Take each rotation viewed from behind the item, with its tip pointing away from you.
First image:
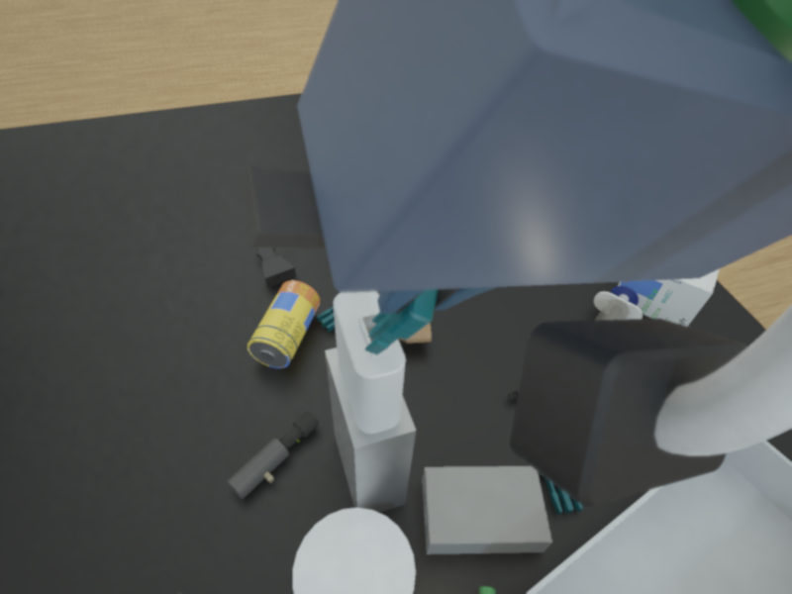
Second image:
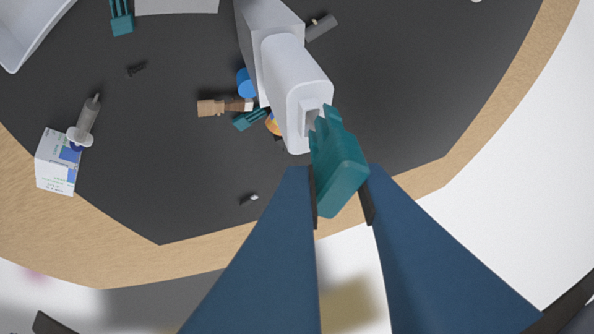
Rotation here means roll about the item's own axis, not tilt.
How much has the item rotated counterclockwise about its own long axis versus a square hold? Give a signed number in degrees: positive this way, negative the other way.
-27

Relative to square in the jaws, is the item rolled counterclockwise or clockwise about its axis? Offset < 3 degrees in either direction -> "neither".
clockwise
